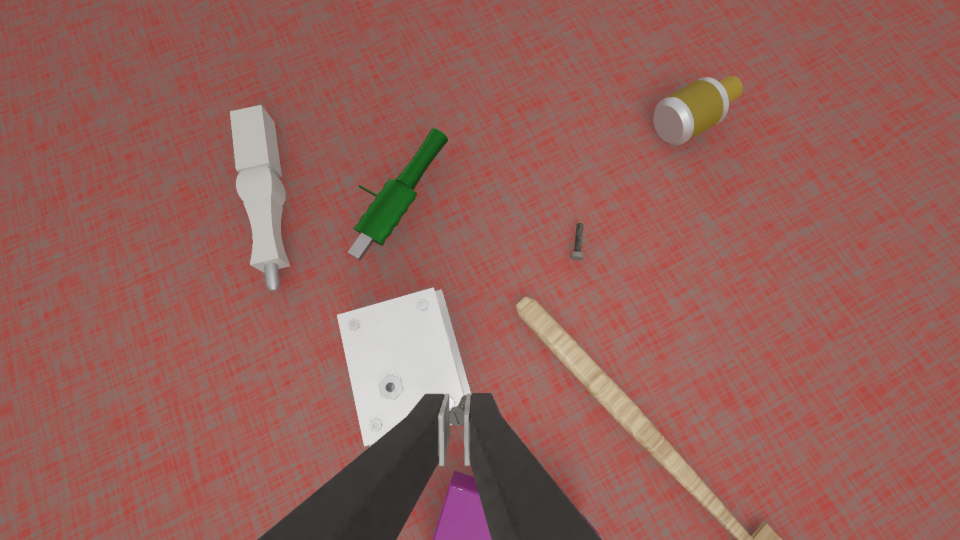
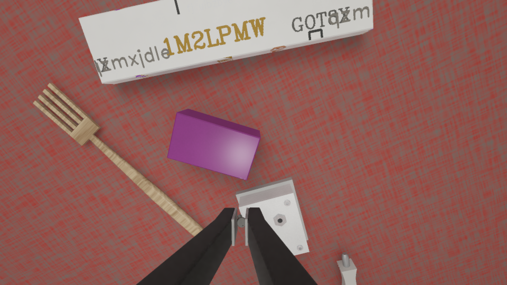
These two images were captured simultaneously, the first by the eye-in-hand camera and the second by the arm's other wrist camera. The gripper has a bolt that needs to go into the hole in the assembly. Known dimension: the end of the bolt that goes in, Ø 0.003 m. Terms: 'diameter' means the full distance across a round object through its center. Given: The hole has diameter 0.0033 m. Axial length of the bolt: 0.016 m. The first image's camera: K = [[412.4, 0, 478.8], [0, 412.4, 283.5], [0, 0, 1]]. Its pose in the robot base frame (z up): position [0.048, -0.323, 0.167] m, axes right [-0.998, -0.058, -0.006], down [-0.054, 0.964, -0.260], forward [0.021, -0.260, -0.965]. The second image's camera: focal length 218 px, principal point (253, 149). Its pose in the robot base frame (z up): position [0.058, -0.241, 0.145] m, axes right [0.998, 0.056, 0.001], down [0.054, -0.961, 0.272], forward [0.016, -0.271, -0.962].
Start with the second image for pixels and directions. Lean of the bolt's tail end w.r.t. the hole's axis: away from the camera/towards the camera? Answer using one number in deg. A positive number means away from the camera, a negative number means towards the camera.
-20
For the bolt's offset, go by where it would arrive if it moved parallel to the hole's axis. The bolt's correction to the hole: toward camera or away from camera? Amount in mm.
Away from camera, 5.3 mm.
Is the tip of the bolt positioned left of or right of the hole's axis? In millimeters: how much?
25.9 mm left
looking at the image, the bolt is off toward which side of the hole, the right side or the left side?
the left side
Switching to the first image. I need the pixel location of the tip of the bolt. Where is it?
(465, 398)
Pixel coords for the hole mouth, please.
(390, 387)
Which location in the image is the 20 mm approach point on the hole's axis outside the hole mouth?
(375, 386)
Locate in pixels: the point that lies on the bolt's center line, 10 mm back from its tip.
(460, 410)
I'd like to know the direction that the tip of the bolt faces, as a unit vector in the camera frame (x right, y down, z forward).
[0.13, -0.08, 0.99]
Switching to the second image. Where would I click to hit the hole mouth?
(280, 220)
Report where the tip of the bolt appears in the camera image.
(239, 216)
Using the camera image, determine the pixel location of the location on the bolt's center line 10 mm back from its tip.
(241, 220)
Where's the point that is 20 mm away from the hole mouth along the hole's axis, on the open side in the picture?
(284, 241)
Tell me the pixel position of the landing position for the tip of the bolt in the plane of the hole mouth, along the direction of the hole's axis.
(240, 215)
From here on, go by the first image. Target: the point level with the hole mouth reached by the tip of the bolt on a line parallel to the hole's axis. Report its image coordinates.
(465, 398)
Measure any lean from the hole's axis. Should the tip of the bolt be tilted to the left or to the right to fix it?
The tip should be tilted to the left.
